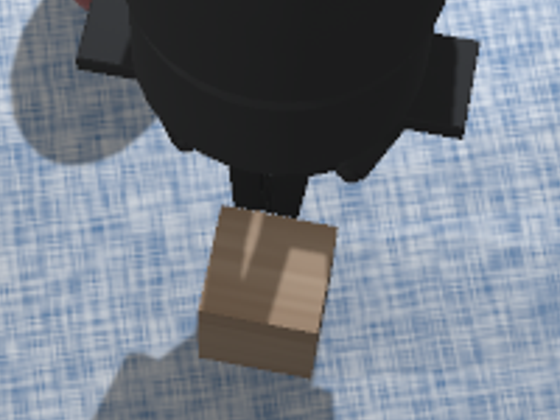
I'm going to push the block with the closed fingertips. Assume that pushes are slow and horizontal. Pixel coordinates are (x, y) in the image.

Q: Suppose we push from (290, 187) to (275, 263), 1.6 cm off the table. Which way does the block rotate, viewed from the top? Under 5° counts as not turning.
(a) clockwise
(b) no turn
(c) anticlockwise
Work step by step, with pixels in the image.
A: In the image, it goes mostly down.
The center of mass is at (266, 293).
The push's line passes through the center of mass.
Pushing down, through the center of mass, slides it with almost no turn.
Answer: b
